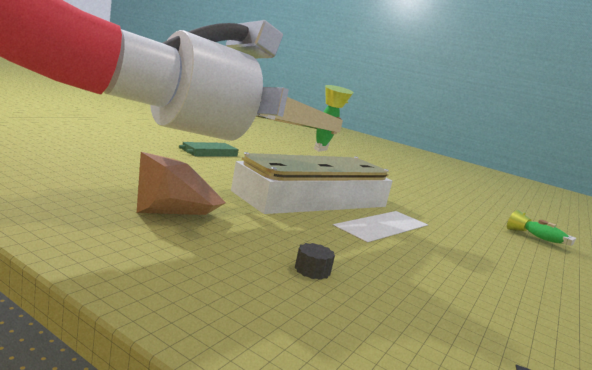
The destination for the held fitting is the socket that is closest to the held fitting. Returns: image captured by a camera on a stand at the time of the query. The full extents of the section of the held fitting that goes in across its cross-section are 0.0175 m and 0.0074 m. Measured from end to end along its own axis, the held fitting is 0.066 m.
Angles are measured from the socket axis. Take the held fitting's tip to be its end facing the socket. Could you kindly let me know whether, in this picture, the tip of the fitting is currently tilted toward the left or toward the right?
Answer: The tip is tilted toward the left.

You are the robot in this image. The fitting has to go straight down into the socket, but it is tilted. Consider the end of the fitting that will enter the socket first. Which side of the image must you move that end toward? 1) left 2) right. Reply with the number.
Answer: 2

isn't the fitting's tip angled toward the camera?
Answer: no

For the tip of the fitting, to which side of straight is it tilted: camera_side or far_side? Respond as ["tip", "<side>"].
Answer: ["tip", "far_side"]

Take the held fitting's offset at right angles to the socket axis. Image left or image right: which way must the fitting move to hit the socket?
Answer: Image right
